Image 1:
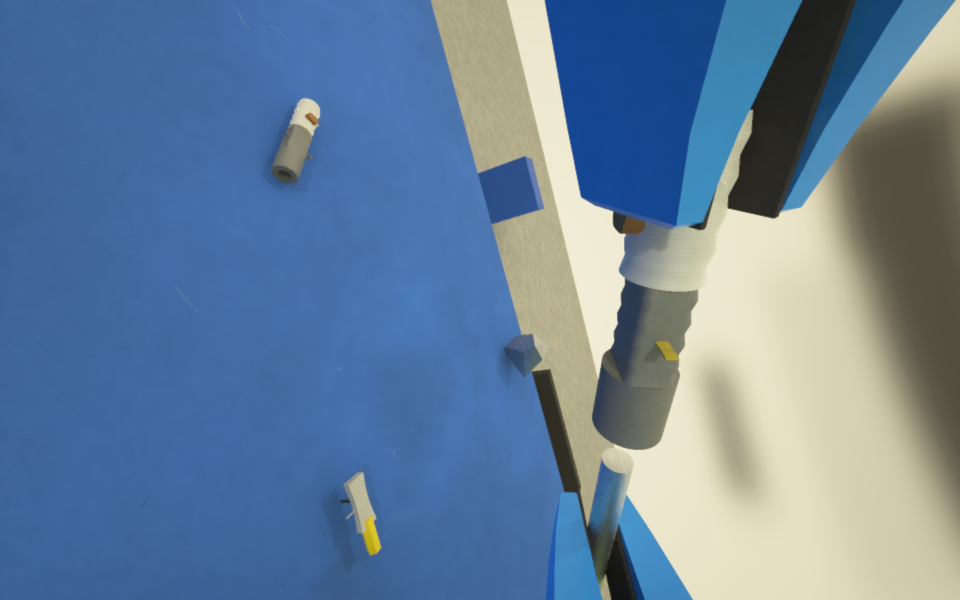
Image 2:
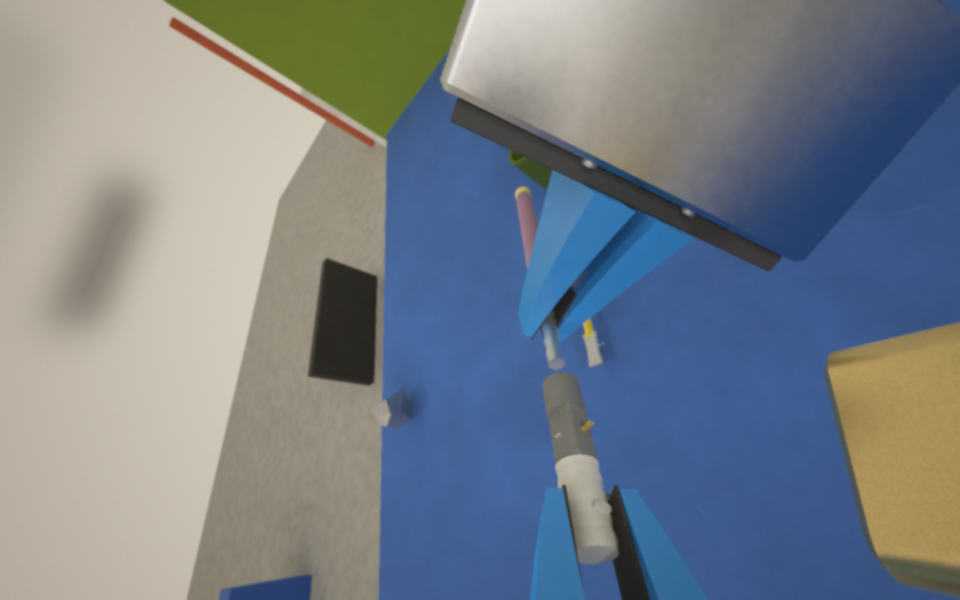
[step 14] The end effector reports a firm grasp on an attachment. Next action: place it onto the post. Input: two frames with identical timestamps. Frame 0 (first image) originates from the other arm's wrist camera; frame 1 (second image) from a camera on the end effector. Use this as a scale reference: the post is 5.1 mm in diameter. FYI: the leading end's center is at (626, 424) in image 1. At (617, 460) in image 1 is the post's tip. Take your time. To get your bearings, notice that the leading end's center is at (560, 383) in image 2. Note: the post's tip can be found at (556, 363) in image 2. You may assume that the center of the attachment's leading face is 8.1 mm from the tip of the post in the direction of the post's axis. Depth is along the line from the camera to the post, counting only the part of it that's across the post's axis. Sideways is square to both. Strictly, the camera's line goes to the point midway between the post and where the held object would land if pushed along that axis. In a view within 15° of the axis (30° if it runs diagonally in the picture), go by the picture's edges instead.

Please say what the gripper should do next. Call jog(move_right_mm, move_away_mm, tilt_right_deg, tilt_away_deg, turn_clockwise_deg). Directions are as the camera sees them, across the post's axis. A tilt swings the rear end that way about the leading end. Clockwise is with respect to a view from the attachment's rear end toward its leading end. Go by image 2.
jog(0.0, 0.0, 0, 0, 0)
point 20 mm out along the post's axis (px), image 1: (640, 363)
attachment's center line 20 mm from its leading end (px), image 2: (572, 444)
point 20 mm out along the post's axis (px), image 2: (567, 417)
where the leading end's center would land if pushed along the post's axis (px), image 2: (556, 363)
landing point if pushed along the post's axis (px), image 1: (617, 460)
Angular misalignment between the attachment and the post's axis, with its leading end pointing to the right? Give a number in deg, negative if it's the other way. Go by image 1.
0
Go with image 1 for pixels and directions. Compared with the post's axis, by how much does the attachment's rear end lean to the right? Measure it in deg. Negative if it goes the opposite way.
0
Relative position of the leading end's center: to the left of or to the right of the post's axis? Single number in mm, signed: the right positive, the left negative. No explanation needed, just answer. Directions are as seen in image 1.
0.0
